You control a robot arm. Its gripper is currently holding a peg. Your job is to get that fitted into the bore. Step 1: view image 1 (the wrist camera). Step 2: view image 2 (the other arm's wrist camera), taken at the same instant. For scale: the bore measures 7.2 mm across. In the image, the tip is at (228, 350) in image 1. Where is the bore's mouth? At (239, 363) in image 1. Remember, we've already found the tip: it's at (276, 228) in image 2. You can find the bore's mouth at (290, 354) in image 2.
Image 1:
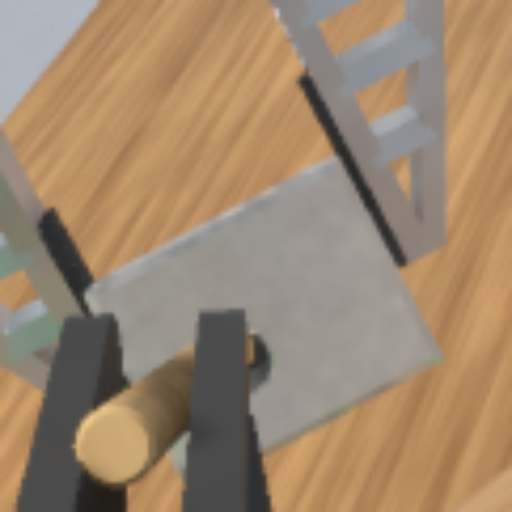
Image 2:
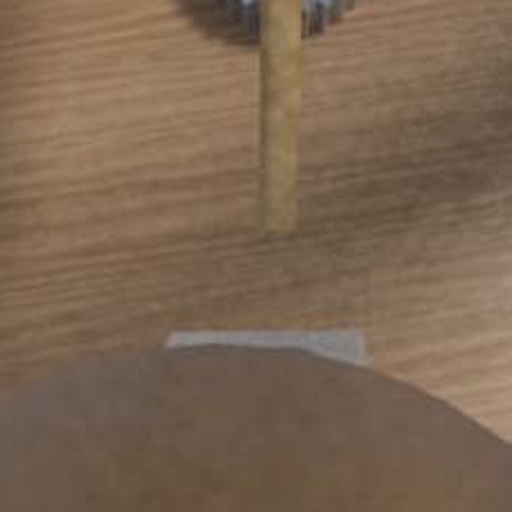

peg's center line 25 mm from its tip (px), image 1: (199, 374)
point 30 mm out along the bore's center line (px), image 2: (286, 159)
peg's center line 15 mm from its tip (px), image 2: (279, 121)
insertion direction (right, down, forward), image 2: [0.02, 0.92, 0.40]
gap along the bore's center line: 21.1 mm
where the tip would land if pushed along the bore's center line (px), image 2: (280, 364)
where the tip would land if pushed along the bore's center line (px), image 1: (234, 327)
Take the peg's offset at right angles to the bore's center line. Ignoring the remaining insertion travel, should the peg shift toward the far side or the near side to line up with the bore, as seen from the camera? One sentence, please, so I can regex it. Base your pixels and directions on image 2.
It should shift toward the far side.
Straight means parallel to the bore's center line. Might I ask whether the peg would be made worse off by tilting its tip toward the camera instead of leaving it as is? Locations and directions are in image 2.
No
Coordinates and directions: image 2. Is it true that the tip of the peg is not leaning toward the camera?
Yes
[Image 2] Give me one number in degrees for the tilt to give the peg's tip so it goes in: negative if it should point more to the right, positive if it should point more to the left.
-3°
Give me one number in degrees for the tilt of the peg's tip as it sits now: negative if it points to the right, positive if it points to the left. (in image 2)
+3°
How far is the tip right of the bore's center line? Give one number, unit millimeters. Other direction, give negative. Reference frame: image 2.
-1.6
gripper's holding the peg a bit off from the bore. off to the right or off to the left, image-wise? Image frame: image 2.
to the left
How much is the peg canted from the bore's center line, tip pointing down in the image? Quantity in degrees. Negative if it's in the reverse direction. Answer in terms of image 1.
2
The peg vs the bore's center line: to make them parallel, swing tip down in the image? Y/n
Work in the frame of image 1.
no
